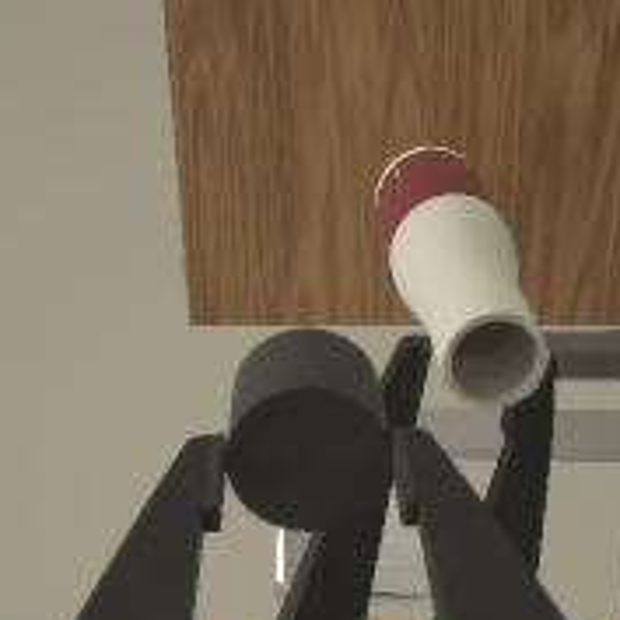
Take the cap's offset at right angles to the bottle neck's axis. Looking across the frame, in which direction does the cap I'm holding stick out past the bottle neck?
To the left.

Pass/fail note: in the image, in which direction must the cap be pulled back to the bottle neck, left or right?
Right
